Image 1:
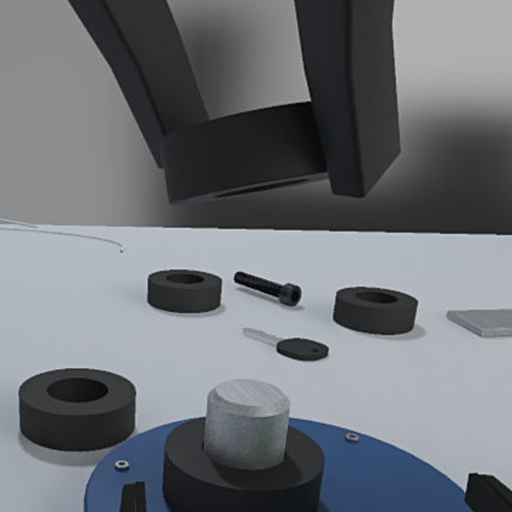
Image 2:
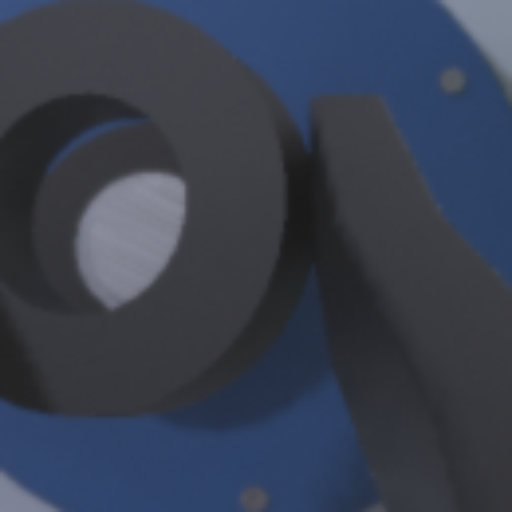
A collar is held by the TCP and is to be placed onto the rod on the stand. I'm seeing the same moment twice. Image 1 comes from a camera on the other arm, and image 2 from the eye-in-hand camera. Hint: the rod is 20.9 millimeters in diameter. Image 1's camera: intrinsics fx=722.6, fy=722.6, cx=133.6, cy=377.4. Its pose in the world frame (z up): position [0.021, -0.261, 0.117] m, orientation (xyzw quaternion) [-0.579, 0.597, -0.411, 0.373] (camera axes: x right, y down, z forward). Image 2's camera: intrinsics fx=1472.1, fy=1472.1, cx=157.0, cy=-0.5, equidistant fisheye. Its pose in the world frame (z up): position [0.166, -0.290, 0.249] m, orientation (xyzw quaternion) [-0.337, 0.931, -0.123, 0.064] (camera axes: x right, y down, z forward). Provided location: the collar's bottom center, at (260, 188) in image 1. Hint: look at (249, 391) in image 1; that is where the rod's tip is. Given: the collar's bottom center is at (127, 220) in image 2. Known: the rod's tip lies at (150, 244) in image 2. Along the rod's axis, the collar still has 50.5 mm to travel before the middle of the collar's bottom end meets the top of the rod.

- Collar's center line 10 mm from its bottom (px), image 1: (254, 142)
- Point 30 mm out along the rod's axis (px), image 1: (261, 276)
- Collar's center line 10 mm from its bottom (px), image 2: (92, 208)
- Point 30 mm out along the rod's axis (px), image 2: (139, 217)
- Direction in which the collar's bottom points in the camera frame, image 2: [0.33, 0.26, 0.91]
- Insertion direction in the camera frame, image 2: [0.04, 0.27, 0.96]
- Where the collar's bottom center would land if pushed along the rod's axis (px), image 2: (148, 266)
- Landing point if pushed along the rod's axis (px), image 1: (241, 394)
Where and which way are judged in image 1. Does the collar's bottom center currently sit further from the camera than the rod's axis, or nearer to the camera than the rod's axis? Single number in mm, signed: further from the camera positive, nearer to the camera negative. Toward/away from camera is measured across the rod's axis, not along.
-2.2
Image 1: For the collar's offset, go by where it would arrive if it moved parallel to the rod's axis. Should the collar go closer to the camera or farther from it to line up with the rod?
Farther
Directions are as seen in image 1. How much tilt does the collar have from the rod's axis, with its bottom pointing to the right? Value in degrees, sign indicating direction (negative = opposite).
13
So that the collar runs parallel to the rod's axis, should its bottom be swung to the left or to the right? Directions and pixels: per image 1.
Left
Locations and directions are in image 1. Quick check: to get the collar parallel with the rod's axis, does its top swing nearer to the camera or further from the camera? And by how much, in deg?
10° nearer
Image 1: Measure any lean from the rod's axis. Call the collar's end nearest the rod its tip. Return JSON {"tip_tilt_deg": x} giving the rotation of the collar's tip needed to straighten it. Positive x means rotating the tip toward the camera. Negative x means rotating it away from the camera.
{"tip_tilt_deg": -10}
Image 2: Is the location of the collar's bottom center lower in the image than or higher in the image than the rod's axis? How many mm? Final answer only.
3.0 mm lower
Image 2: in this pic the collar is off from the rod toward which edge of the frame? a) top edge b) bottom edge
b
